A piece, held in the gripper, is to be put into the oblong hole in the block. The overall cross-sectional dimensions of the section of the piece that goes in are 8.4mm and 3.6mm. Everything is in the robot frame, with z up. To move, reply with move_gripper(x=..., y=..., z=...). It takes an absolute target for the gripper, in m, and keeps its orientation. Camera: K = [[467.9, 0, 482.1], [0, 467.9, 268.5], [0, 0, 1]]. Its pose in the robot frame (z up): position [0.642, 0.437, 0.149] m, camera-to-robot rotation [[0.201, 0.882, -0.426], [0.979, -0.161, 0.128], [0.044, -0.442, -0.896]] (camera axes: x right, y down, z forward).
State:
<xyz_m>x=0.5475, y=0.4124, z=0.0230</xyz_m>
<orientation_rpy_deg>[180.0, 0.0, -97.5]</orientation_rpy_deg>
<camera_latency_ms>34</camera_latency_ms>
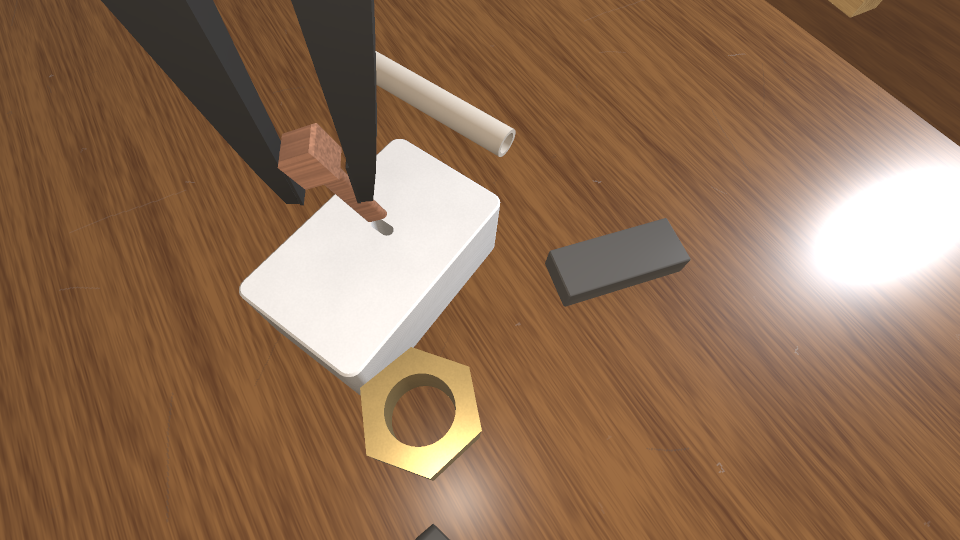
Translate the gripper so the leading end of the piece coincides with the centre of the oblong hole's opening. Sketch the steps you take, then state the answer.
Now at x=0.5475, y=0.4124, z=0.0230
Move by x=-0.0006, y=0.0006, z=-0.0080
x: 0.5475 - 0.0006 = 0.5469
y: 0.4124 + 0.0006 = 0.4130
z: 0.0230 - 0.0080 = 0.0150
So: move_gripper(x=0.5469, y=0.4130, z=0.0150)
